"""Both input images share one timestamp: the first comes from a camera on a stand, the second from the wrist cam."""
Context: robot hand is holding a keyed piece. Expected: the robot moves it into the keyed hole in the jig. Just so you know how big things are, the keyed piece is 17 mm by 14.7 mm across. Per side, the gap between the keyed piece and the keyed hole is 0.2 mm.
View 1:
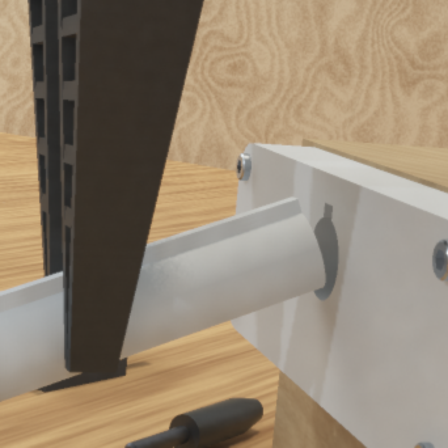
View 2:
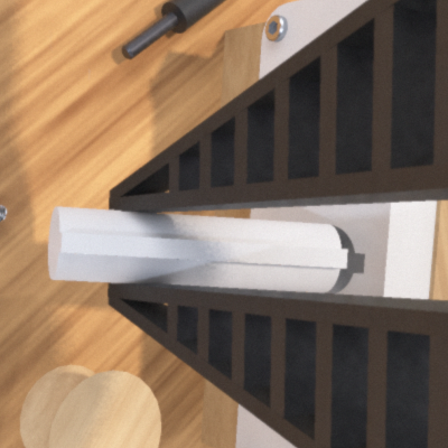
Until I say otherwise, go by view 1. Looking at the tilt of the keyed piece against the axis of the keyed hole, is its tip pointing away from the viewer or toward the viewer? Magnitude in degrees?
5° toward
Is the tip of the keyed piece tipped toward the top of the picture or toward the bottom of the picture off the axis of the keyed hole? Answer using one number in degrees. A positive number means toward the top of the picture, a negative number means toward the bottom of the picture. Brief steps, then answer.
Tip at (309, 248)
50 mm back along its center line: (31, 344)
If it were straight, that would be at (20, 240)
The difference has a component of 104.8 px toward the bottom of the picture
At about 6.12 px/mm, that's 104.8 / 6.12 = 17.1 mm
Its back end leans asin(17.1 / 50) = 20° that way, so its tip points toward the top of the picture
Answer: +20
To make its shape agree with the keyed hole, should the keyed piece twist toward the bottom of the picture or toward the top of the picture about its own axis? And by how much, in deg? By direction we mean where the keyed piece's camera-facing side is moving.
4° down
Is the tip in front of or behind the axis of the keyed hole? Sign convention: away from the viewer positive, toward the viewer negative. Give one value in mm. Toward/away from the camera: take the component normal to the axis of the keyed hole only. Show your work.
View 1: tip at (309, 248), keyed hole at (323, 258)
View 2: tip at (324, 258), keyed hole at (328, 259)
Let g be the gap along the axis, d the offset away from view 1's camera, and s the offset downward in view 1
s ≈ -1.6 mm
In view 1 it looks 2.6 mm out along the axis: 0.94 g + 0.35 d = 2.6
In view 2 it looks -0.3 mm across the axis (down is positive): -1.0 d + 0.09 s = -0.3
Solving: g = 2.7 mm, d = 0.2 mm
Answer: +0.2
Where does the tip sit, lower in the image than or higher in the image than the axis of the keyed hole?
Higher
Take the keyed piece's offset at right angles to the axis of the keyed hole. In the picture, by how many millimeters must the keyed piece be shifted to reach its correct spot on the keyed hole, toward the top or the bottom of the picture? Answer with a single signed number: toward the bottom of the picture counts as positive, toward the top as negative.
+1.6 mm
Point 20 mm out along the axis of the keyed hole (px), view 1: (215, 255)
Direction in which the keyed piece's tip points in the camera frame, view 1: [0.89, -0.29, 0.35]
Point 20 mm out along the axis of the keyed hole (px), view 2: (259, 260)
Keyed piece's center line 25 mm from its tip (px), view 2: (213, 252)
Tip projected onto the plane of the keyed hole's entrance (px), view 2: (333, 258)
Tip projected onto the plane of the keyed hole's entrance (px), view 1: (323, 249)
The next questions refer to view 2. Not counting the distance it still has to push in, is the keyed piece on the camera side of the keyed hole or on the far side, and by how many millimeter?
On the camera side, 1.6 mm.
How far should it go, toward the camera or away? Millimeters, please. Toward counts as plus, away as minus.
-1.6 mm
